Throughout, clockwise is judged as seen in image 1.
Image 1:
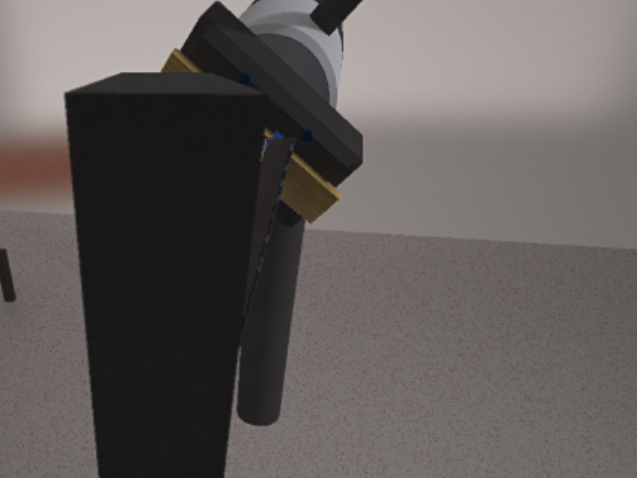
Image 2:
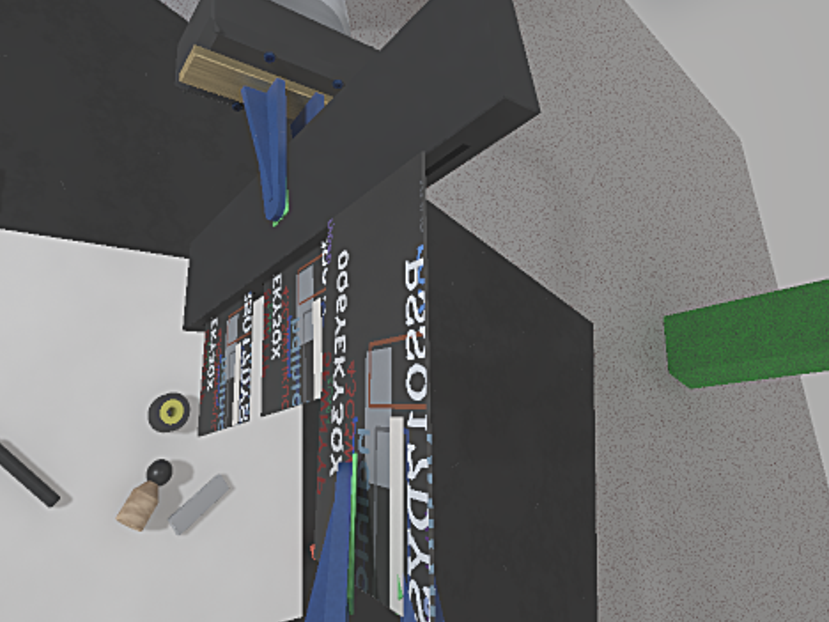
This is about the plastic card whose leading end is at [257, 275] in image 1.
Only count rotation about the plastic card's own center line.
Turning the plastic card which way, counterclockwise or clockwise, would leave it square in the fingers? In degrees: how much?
clockwise, 26°
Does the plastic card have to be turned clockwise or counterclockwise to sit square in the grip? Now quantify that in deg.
clockwise, 26°
